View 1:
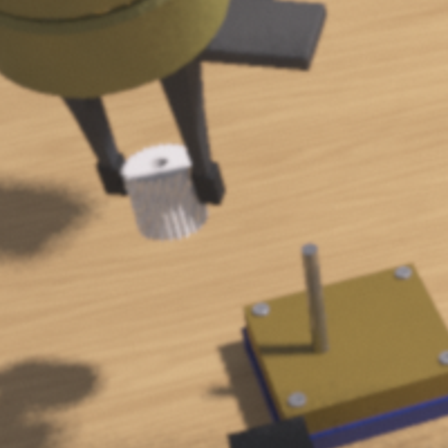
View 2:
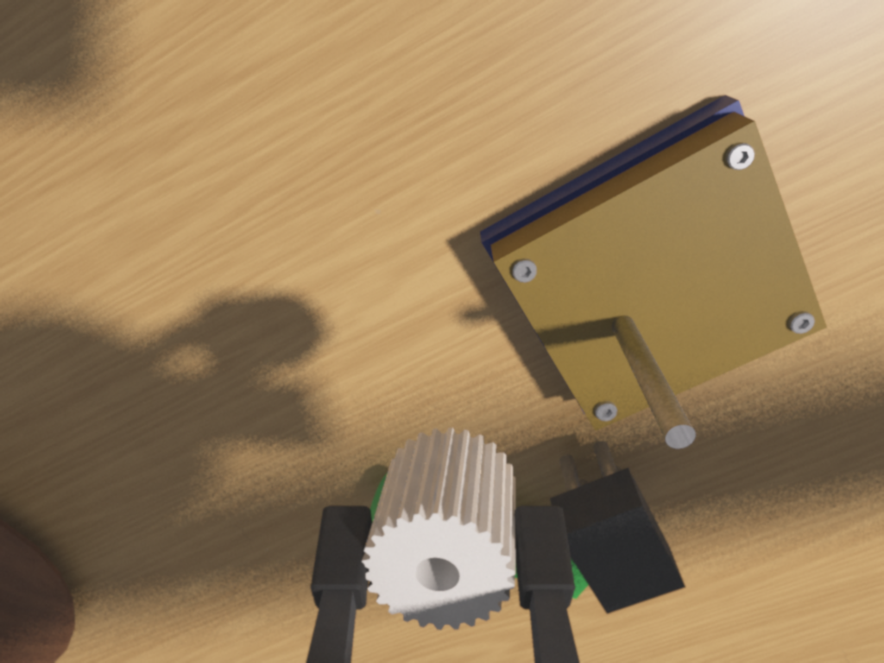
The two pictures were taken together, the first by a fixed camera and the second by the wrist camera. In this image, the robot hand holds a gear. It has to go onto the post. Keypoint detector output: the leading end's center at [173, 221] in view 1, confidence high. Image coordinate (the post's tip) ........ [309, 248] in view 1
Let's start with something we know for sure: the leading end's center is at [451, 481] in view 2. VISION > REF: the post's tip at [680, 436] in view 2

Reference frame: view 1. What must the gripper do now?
Tilt the gear's tail end 4 deg right and 6 deg to the near side, pivoting on its leading end. Move the gear 42.7 mm right and 13.8 mm to the near side. Then slide it straight on.

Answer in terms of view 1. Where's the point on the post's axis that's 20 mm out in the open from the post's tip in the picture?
[304, 201]

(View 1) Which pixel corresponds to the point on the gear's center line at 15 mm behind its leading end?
[163, 183]

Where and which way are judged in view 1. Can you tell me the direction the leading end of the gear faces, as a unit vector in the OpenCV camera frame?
[0.10, 0.83, 0.55]

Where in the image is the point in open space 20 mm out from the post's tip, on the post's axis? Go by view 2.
[719, 511]

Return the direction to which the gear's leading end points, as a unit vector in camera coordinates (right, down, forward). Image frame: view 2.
[0.11, -0.41, 0.90]

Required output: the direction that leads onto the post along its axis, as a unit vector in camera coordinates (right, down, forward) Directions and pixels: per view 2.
[0.00, -0.48, 0.88]

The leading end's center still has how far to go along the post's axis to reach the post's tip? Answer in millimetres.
9.0 mm

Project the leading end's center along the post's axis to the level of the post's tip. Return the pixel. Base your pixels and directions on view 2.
[450, 450]

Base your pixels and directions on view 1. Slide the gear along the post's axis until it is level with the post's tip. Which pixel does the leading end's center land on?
[177, 242]
